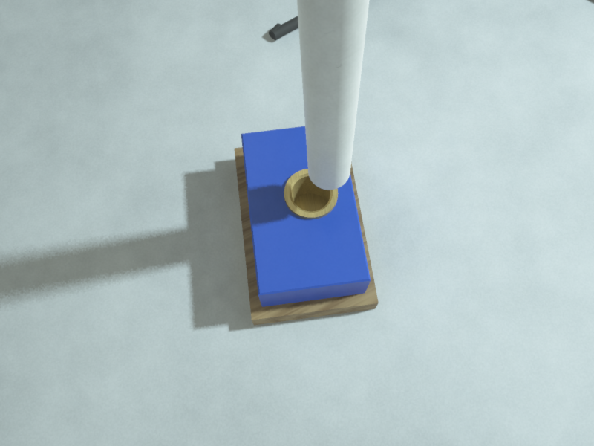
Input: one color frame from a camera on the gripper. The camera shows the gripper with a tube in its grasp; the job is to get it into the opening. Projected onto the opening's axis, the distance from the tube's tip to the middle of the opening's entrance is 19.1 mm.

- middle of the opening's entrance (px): [311, 192]
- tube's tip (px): [329, 170]
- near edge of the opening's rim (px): [309, 210]
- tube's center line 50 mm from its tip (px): [330, 91]
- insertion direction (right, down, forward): [0.01, 0.37, 0.93]
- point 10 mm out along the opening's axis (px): [311, 181]
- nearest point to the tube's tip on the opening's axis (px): [311, 170]
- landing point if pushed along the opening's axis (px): [326, 192]
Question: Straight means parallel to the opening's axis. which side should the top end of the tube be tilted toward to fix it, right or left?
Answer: right
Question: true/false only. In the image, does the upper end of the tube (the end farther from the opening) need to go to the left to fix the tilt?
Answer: false
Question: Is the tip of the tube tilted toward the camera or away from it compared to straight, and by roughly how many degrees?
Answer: Away from the camera, 2.3°
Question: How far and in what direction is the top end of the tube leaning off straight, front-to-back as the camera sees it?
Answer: 2.3° toward the camera
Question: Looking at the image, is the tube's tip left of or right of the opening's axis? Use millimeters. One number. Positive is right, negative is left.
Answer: 6
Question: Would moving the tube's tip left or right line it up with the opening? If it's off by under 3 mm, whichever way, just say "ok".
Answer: left
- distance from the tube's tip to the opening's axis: 6 mm
